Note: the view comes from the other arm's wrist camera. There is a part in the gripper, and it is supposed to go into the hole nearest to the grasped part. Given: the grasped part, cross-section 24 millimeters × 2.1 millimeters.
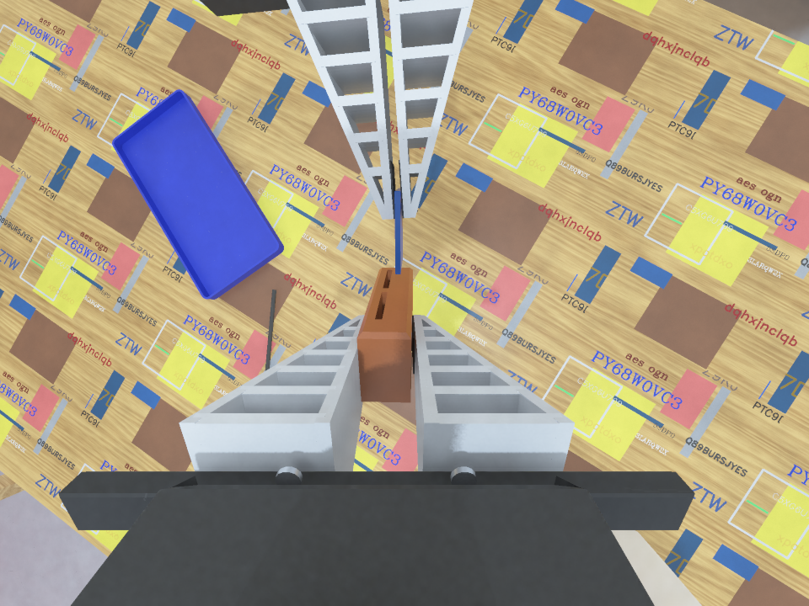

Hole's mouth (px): (387,278)
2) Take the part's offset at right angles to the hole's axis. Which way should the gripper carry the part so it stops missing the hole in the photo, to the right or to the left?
It should carry it to the left.
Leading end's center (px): (399,266)
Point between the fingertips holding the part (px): (399,217)
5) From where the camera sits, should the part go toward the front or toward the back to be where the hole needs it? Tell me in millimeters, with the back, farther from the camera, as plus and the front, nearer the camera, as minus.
+2.1 mm
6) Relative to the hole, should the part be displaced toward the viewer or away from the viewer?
Away from the viewer
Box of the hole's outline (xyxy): [382, 269, 392, 288]
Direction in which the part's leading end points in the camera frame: [0.00, 0.93, 0.38]
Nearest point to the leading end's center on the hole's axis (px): (387,265)
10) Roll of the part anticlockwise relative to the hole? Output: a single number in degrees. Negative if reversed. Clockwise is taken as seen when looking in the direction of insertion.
0
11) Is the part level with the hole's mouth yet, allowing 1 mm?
No
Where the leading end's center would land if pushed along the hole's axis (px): (399,279)
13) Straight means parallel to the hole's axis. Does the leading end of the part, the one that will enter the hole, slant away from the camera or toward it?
toward
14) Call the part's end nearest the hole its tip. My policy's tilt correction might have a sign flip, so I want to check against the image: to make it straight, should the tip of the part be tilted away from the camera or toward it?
The tip should be tilted away from the camera.
